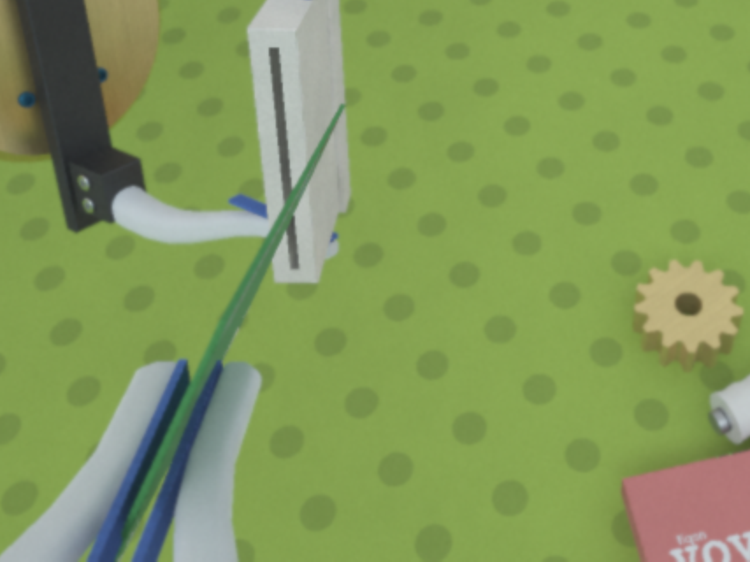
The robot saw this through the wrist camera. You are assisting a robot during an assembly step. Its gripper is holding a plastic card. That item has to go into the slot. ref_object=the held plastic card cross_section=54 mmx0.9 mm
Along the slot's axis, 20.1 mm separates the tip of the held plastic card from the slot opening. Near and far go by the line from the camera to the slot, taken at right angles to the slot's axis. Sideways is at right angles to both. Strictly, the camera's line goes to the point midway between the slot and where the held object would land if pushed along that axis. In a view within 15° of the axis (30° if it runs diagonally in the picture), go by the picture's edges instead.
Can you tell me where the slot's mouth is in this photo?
(284, 165)
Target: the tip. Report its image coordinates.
(289, 217)
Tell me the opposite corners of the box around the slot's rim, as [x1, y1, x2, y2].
[268, 47, 299, 268]
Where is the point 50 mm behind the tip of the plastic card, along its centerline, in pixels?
(222, 344)
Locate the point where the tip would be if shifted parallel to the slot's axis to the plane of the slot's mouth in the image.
(306, 171)
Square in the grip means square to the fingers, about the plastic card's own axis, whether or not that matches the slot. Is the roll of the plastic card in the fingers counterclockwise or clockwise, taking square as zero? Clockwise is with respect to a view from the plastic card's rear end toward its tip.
Clockwise
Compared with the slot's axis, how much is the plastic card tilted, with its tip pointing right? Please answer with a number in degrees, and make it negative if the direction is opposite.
+3
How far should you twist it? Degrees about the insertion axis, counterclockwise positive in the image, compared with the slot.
+26
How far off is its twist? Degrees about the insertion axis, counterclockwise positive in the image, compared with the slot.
-26
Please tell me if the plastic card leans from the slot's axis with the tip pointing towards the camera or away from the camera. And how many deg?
Away, 7°
